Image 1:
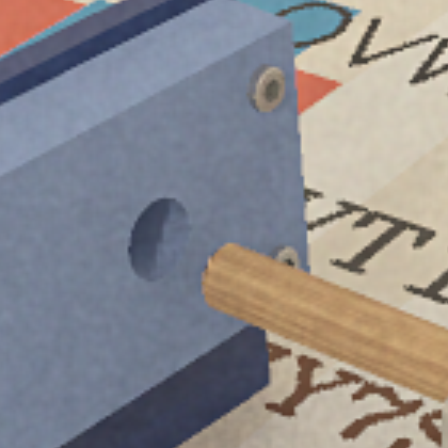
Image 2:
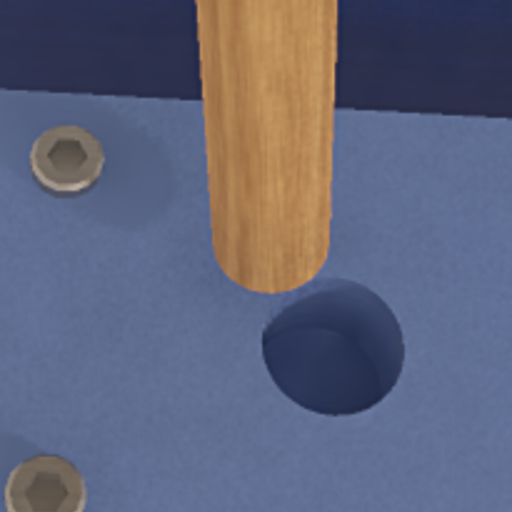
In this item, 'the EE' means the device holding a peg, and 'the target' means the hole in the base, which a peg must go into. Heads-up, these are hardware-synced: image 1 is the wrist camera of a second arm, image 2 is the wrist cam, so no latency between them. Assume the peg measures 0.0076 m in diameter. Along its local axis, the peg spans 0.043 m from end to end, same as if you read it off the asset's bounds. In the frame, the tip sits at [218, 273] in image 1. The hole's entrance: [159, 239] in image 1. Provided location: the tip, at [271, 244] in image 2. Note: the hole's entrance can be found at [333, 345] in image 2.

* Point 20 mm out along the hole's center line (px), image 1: [292, 301]
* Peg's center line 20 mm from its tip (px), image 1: [365, 333]
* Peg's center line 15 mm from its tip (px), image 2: [269, 124]
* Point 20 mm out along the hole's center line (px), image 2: [384, 213]
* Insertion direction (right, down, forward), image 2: [-0.12, 0.57, 0.81]
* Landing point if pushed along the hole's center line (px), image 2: [263, 269]
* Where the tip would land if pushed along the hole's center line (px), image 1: [193, 262]

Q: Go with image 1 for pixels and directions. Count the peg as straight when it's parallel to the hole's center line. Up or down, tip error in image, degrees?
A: Down 3°

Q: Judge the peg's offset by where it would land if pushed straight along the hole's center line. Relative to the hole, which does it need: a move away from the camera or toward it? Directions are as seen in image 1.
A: toward

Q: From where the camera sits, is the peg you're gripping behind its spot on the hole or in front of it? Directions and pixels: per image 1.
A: Behind

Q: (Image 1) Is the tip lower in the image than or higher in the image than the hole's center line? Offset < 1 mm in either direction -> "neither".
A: neither

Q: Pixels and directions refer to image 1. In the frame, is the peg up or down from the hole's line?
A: It's down from the line in the frame.

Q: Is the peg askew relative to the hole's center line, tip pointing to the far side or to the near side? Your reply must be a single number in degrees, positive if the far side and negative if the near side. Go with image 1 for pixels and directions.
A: -8

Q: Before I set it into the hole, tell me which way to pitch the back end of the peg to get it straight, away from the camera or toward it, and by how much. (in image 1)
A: Toward the camera by 8°

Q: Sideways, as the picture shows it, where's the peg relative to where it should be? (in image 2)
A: Too far left

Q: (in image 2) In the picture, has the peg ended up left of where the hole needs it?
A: Yes
